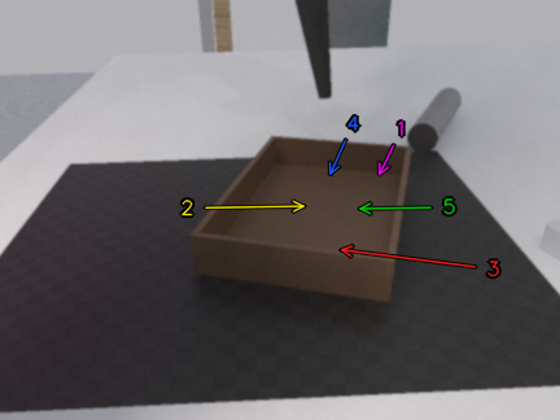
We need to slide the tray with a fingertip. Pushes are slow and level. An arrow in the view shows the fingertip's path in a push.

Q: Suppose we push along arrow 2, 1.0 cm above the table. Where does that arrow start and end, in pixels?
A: From (205, 207) to (303, 206)

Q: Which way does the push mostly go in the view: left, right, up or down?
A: right

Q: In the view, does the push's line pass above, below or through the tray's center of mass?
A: Through it

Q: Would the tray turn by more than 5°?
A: No.
